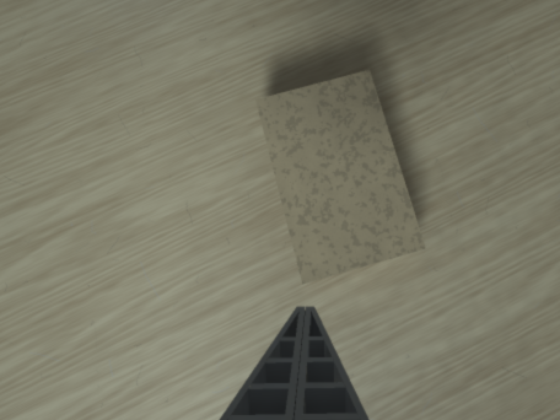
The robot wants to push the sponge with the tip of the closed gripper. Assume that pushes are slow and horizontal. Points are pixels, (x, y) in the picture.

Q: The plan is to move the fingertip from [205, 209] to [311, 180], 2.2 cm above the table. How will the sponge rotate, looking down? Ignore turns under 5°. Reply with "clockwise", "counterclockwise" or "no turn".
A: no turn
